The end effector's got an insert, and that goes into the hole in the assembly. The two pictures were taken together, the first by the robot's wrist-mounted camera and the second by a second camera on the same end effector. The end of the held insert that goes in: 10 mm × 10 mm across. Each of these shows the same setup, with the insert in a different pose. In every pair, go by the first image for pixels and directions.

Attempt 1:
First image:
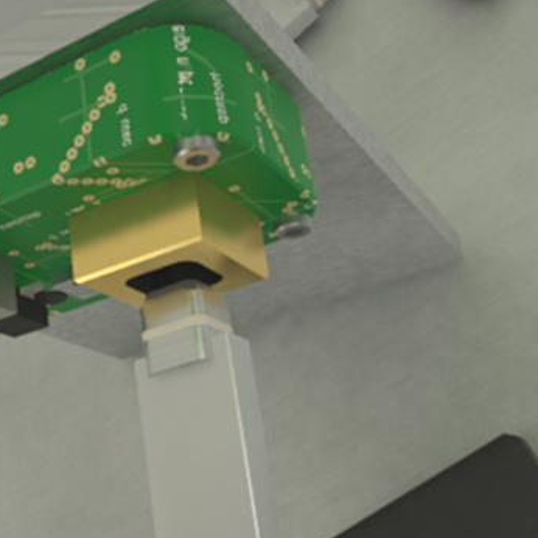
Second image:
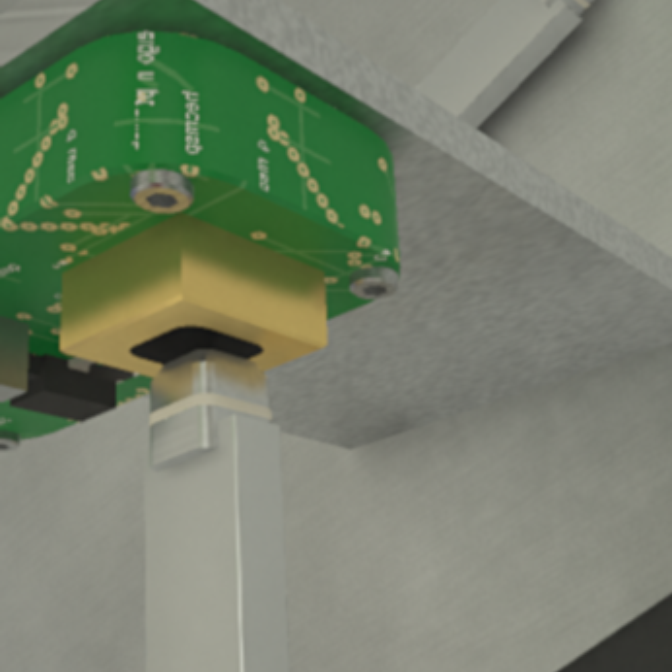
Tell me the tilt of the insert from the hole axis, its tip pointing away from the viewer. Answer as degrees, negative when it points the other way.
0
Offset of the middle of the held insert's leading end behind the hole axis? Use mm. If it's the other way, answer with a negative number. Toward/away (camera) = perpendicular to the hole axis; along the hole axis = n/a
1.5
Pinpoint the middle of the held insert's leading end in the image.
[182, 293]
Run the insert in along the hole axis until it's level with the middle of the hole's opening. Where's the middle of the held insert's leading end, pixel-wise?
[180, 283]

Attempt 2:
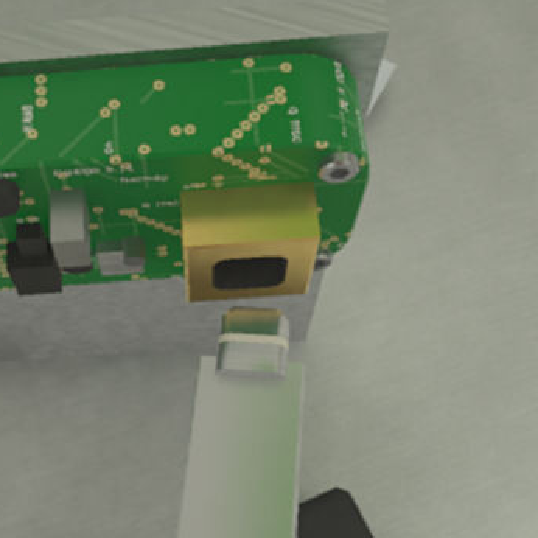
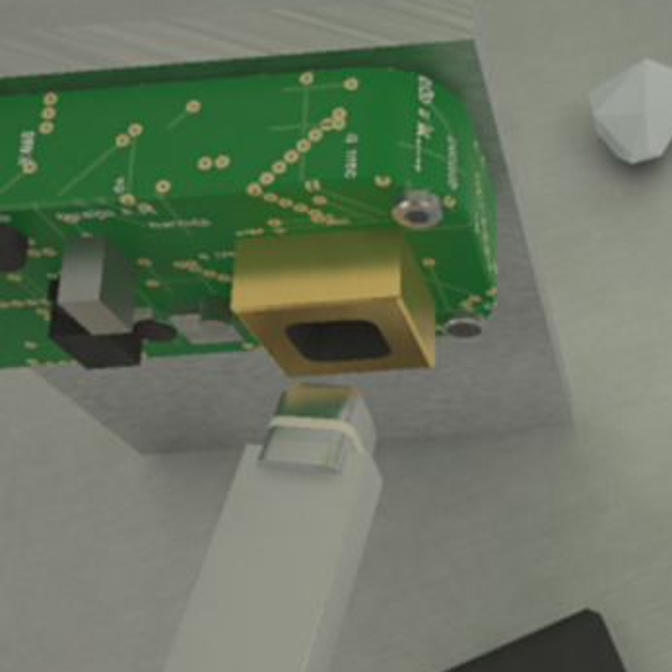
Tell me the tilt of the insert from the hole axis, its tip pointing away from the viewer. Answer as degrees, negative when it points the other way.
14
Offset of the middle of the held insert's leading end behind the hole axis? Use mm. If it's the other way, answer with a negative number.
-1.4
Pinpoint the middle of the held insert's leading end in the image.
[255, 323]
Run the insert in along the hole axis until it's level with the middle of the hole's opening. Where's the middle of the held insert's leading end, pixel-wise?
[250, 269]

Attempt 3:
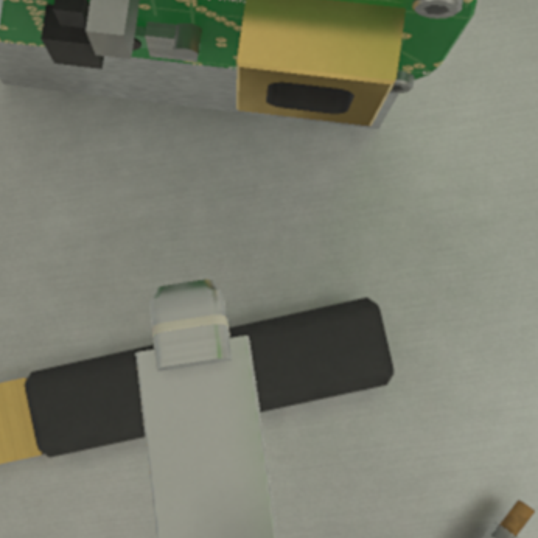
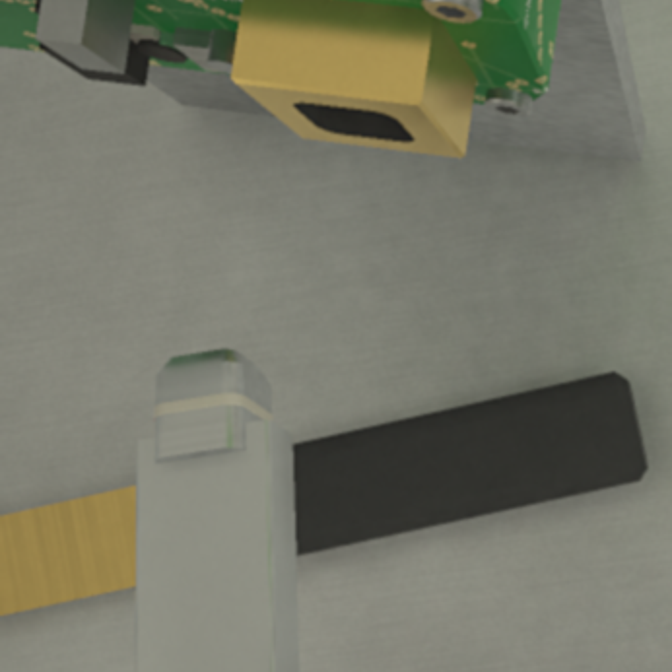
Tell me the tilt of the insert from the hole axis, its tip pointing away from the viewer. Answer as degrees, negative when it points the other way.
15
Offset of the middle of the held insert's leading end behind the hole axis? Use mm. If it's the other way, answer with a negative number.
2.9
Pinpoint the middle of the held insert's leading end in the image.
[186, 292]
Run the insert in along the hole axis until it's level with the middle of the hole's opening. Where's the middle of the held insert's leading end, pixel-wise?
[215, 93]

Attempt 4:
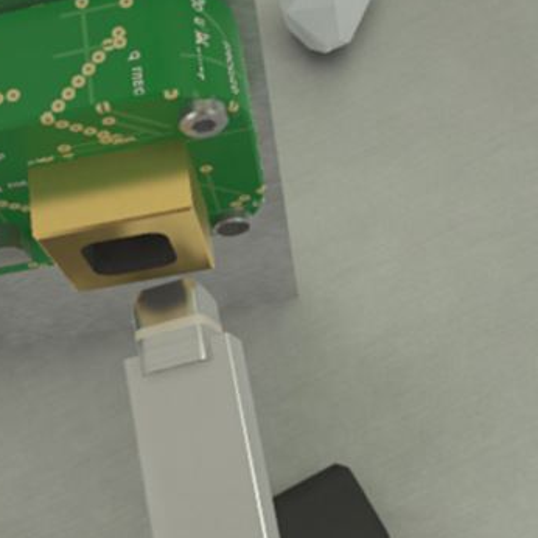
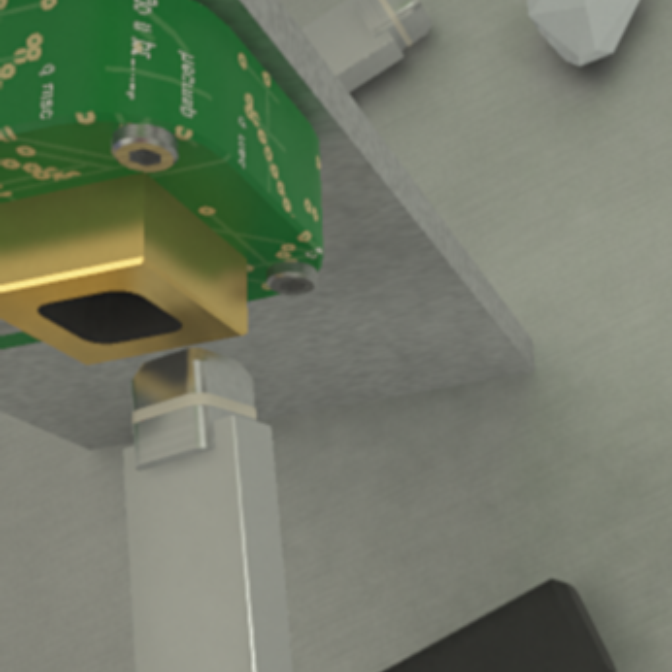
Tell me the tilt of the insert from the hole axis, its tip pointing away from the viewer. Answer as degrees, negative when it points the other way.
-3
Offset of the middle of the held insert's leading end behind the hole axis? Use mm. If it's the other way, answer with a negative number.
8.5
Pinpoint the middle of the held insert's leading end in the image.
[171, 291]
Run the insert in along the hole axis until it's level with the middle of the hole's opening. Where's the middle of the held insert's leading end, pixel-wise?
[169, 275]
